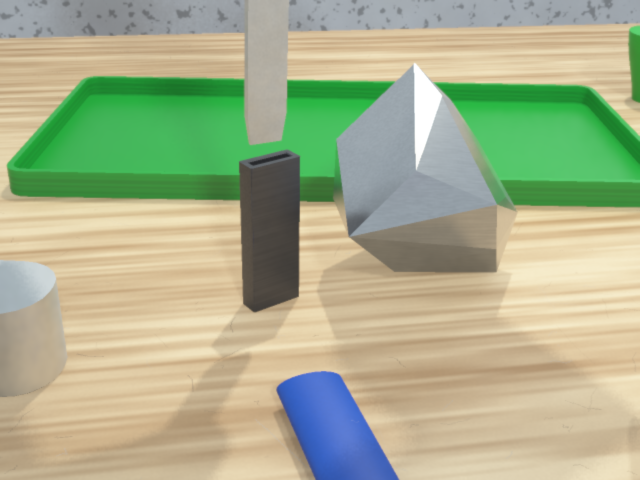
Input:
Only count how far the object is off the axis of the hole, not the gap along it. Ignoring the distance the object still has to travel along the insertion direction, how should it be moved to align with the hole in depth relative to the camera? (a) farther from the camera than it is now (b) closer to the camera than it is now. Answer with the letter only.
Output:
a
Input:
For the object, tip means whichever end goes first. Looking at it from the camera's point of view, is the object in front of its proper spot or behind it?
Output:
front
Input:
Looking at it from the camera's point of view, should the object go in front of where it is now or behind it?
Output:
behind
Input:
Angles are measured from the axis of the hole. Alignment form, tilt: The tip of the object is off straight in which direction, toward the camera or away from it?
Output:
The tip is off straight by 3.4° toward the camera.
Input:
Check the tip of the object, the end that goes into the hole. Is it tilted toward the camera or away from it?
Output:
Toward the camera
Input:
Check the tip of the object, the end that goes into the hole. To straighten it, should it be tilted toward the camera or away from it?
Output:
Away from it
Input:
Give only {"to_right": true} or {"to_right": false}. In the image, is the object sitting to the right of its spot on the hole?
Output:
{"to_right": false}
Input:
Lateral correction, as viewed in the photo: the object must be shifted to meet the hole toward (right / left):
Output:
Right
